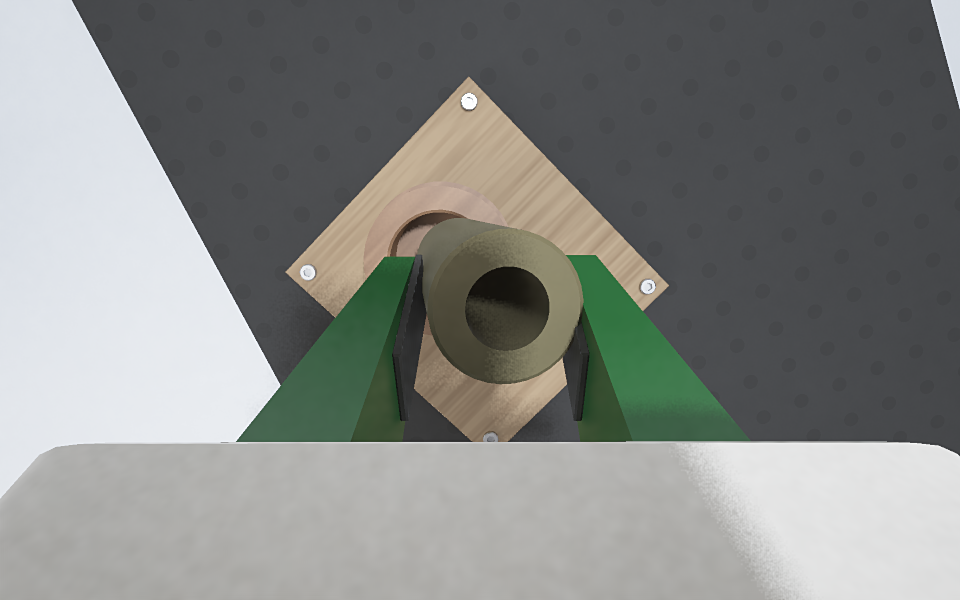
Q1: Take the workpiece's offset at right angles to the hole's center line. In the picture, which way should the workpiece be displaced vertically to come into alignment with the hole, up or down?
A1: Down

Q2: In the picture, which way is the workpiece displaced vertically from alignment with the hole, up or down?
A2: Up

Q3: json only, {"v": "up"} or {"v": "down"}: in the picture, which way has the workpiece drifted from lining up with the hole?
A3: {"v": "up"}

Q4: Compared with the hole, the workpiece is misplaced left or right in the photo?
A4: Right

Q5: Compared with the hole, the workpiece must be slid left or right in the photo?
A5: Left

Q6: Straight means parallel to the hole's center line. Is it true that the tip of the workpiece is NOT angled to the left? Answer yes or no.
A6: no

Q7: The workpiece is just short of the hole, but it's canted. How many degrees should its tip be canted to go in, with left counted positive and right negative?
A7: -5°
